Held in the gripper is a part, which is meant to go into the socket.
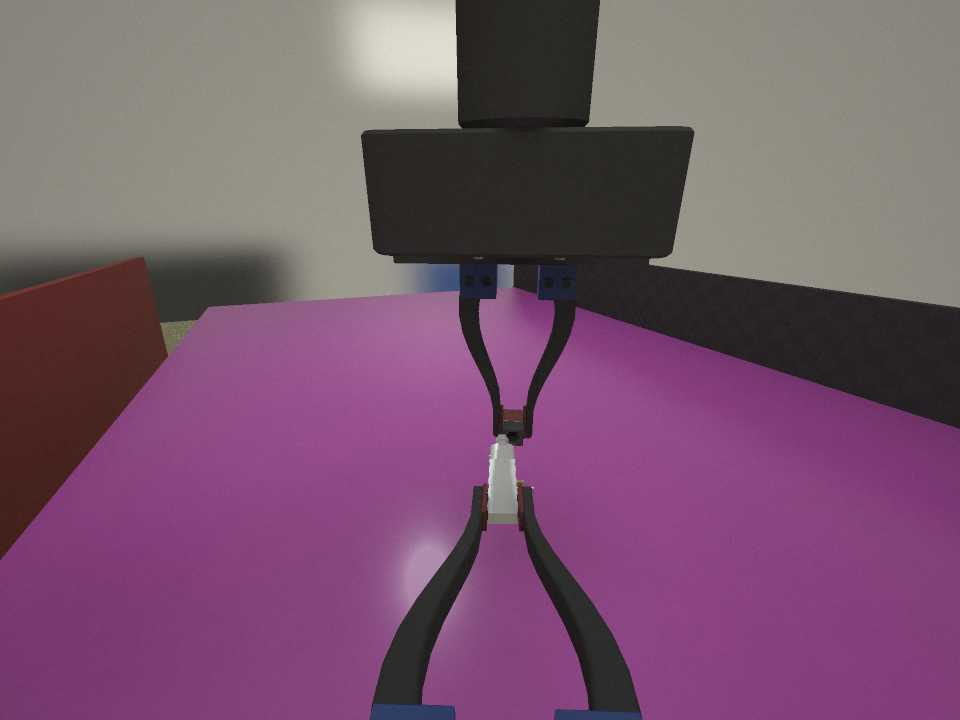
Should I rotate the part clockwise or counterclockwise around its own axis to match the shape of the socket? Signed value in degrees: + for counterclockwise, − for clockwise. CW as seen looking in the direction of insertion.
-2
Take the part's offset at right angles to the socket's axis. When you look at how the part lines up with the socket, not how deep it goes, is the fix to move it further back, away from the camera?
Yes
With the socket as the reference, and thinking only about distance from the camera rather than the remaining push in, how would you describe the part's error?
Closer to the camera than the target
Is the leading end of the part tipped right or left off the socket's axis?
Left
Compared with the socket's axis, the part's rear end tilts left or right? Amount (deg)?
Right, 2 deg
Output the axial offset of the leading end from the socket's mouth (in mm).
7 mm
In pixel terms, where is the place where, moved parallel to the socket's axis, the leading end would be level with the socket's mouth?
x=502, y=432
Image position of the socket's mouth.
x=512, y=437
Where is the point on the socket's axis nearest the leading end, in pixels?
x=512, y=444
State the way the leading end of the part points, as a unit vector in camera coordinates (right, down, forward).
[0.05, -0.31, 0.95]
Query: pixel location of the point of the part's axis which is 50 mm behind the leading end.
x=502, y=503
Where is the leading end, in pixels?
x=502, y=438
